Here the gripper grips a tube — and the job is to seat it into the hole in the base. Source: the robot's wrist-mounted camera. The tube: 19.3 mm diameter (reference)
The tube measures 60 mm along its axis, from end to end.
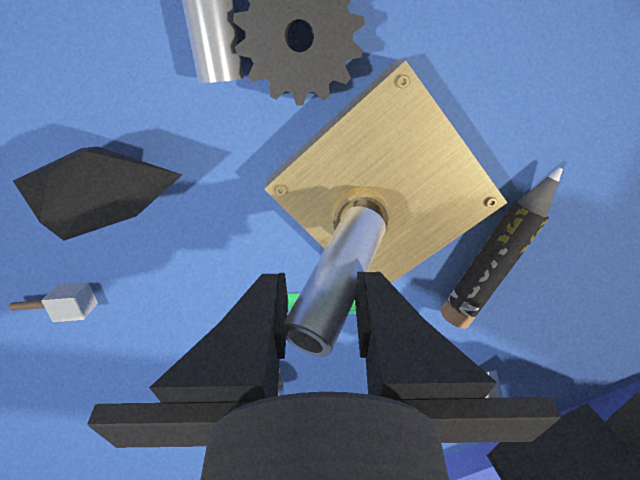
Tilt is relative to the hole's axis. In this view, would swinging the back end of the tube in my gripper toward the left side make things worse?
Yes

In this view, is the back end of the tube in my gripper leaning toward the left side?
Yes

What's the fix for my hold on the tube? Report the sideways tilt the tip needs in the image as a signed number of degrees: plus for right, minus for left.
-29°

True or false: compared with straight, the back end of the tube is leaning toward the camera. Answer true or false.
false

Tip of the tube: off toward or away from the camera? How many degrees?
Toward, 14°

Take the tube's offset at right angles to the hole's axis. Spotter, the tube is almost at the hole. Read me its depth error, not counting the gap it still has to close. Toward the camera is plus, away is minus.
+3 mm

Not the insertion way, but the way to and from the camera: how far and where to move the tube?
3 mm farther from the camera
